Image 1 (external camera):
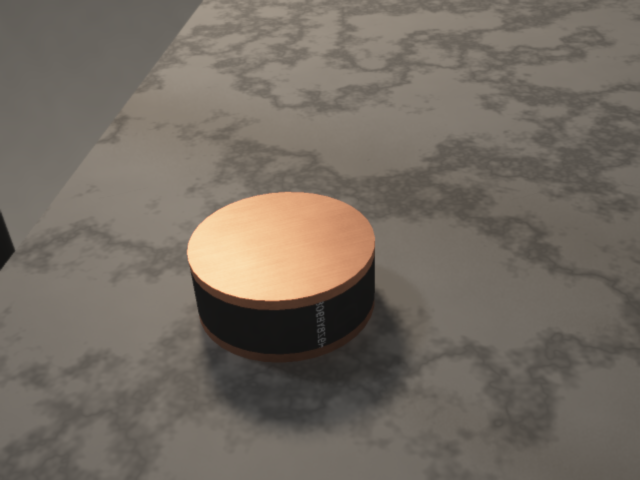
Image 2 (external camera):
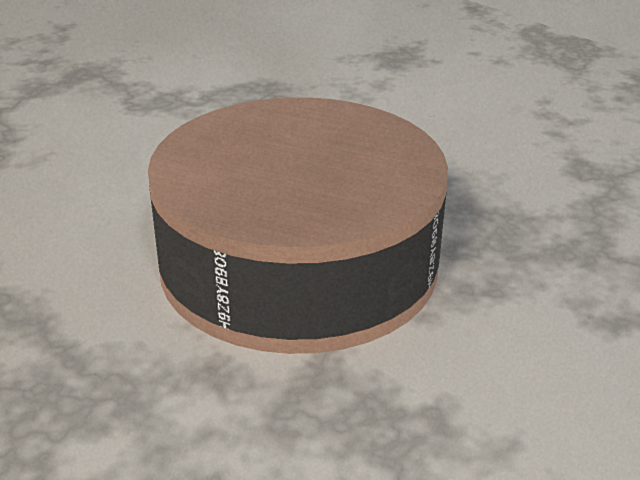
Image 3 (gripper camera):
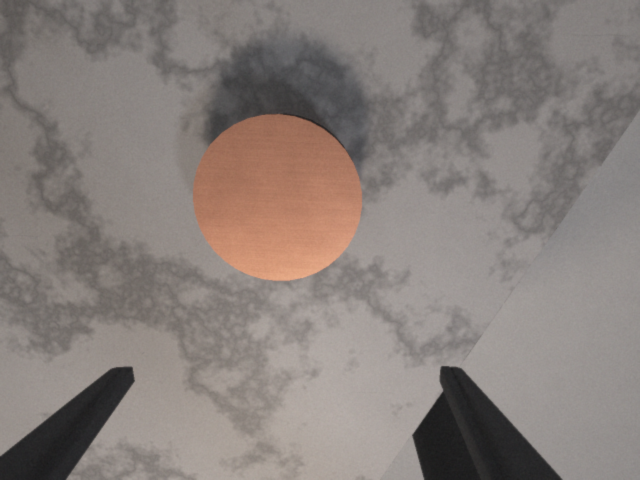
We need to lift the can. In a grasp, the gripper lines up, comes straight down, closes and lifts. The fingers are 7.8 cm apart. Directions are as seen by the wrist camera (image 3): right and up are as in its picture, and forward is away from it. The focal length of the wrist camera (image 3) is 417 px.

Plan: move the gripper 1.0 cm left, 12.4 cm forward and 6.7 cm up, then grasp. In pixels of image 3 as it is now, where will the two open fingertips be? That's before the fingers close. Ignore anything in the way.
[216, 180] and [357, 179]

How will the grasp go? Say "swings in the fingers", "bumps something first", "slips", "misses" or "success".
bumps something first
